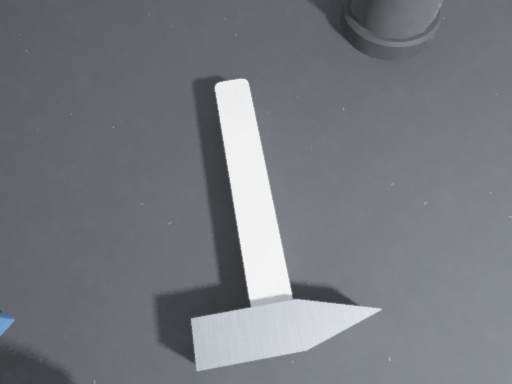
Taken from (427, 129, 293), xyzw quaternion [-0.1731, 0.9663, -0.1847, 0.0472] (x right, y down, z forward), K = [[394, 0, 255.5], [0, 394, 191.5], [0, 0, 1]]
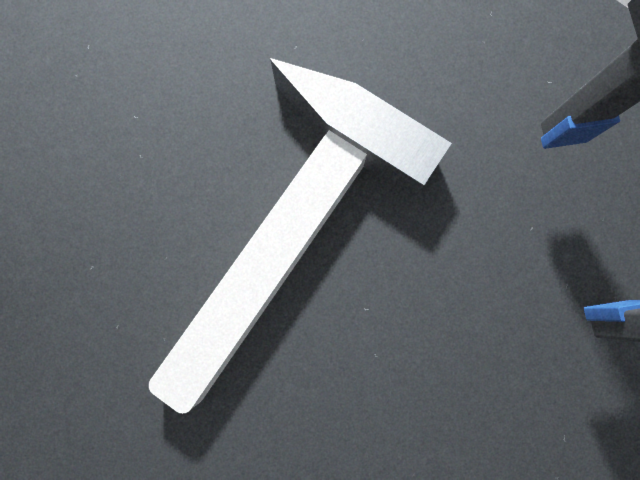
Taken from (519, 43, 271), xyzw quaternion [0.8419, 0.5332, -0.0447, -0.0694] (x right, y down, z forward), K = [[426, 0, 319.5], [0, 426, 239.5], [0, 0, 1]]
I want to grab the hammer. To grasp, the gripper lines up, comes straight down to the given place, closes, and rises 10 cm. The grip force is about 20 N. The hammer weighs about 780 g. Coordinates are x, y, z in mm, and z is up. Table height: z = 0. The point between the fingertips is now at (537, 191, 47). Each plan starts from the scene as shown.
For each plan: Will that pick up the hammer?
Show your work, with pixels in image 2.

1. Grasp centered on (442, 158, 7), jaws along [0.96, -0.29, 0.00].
Open fingertips: (416, 67) and (442, 191)
Their height above the table: 7 mm
Way in: clear.
The fingers overlap it by 24 mm from their tips.
They meet a corner or a slope.
That's too steep for friction to hold.
Answer: No

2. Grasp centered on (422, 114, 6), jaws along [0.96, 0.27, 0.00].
Open fingertips: (312, 84) and (400, 178)
Their height above the table: 6 mm
Way in: a finger hits the hammer at (290, 68).
Answer: No
